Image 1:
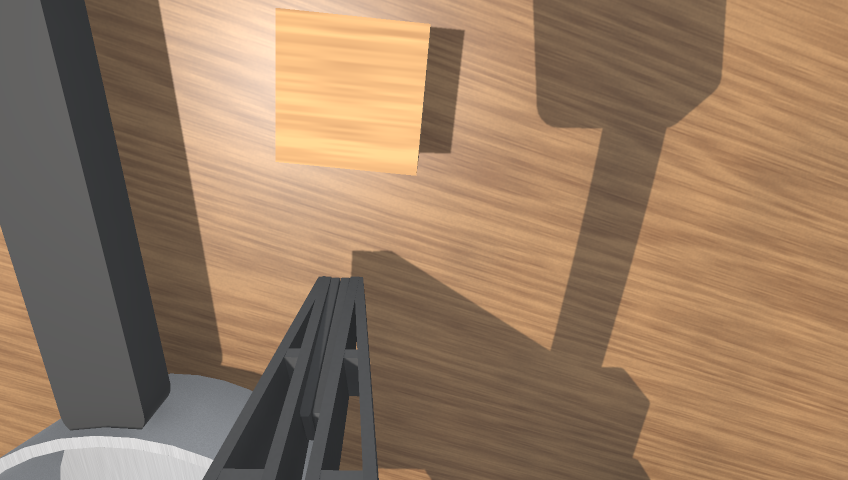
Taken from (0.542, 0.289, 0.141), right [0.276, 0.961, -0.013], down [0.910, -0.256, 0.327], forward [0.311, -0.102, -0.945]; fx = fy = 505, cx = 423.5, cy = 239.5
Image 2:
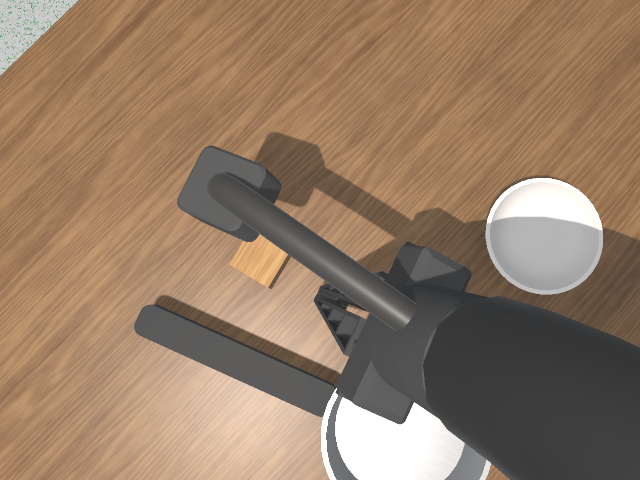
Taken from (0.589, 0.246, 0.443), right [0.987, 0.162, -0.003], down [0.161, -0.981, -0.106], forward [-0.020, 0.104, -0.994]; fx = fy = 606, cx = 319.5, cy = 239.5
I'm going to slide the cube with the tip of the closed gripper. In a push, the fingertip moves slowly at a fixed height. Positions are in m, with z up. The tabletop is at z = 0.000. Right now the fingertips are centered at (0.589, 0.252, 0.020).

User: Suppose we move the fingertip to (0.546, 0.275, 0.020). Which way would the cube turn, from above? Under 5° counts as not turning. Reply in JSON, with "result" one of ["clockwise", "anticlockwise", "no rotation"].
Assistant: {"result": "anticlockwise"}

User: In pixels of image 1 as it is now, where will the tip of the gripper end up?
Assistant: (375, 102)
